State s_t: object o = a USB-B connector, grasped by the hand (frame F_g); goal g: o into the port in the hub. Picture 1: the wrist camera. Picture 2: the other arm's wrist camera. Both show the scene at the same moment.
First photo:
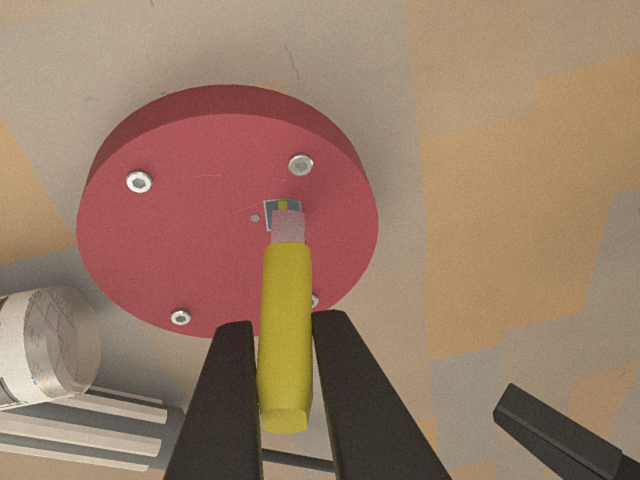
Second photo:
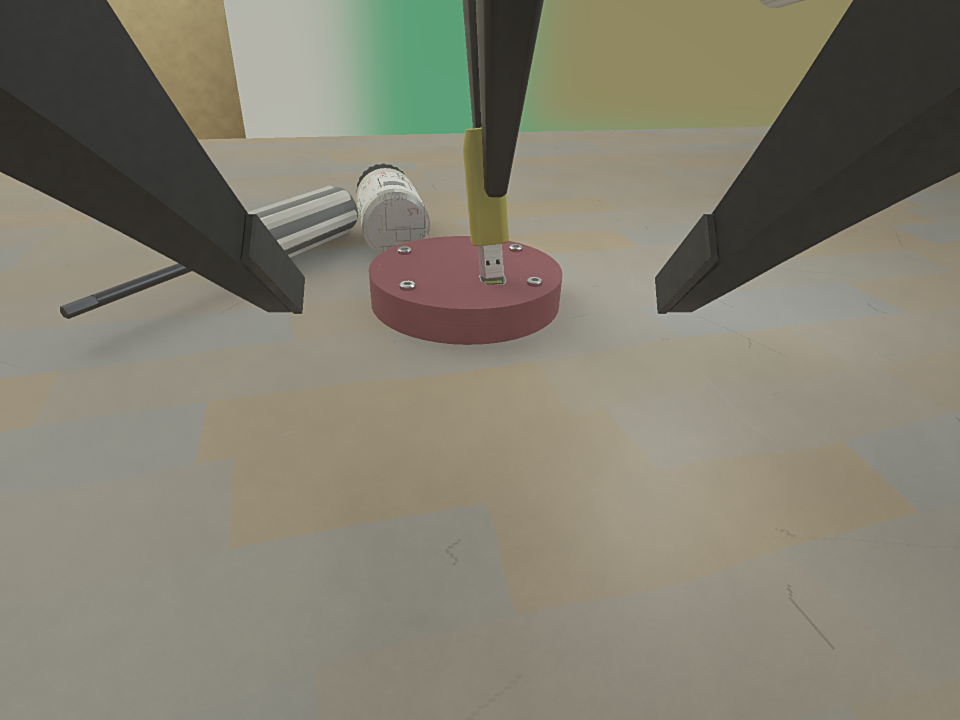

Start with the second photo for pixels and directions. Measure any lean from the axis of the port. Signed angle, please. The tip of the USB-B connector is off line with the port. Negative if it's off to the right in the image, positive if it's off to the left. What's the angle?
-6°
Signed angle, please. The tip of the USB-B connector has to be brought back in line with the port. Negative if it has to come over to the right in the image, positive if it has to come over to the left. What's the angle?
6°
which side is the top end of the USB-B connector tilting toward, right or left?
left
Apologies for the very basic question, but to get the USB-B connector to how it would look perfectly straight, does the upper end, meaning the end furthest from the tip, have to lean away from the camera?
No
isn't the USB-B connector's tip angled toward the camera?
yes
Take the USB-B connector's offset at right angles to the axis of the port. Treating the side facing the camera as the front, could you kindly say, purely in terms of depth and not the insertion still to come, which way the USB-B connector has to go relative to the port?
Toward the back
